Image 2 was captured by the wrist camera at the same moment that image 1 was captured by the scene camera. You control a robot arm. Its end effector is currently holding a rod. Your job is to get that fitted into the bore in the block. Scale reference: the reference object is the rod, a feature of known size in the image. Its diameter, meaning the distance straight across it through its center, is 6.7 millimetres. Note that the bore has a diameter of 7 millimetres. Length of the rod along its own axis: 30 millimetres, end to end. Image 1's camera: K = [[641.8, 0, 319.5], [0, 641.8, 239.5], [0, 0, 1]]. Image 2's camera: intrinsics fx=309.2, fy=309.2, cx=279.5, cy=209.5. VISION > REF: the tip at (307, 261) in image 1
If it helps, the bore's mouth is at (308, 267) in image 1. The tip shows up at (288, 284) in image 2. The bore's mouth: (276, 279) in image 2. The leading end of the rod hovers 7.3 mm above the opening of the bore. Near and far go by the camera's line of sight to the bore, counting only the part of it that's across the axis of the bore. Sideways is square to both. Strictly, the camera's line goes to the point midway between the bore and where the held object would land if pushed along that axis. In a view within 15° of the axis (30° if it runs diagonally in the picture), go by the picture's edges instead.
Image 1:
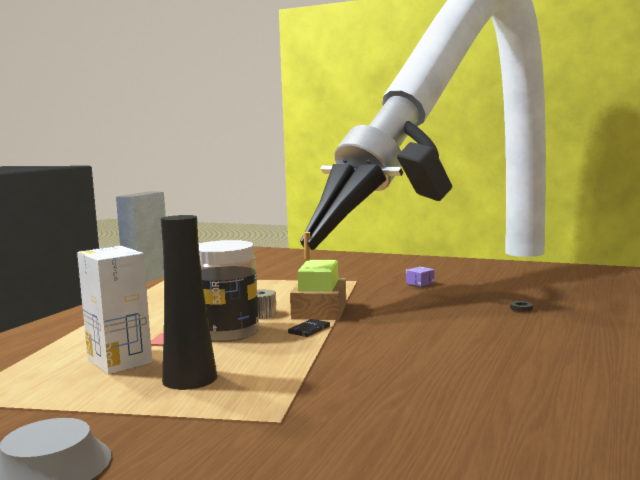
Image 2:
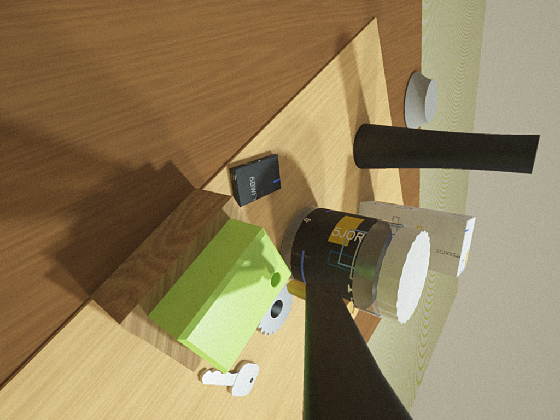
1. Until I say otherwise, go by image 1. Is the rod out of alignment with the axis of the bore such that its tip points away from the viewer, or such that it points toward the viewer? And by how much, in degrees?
0 degrees

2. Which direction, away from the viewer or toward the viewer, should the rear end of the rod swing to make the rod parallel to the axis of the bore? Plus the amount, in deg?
0 degrees
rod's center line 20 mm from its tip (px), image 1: (307, 242)
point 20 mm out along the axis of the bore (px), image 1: (307, 249)
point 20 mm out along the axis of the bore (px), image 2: (311, 294)
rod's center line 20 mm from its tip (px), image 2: (326, 300)
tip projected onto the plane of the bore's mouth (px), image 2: (276, 279)
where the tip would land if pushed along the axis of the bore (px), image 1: (308, 267)
